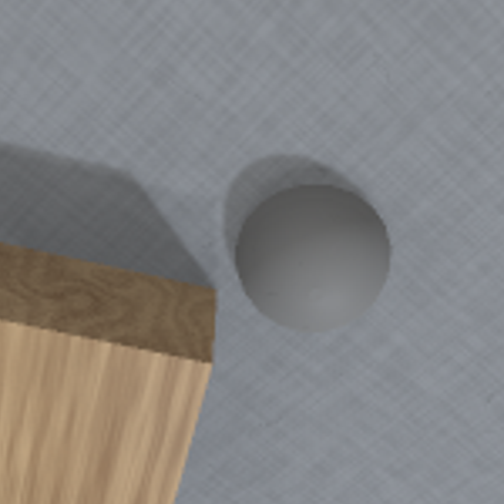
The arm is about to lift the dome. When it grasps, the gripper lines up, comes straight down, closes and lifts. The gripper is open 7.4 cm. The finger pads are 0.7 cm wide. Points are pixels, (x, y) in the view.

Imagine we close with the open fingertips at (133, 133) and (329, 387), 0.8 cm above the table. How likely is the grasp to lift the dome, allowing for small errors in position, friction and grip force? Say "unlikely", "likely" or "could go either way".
unlikely
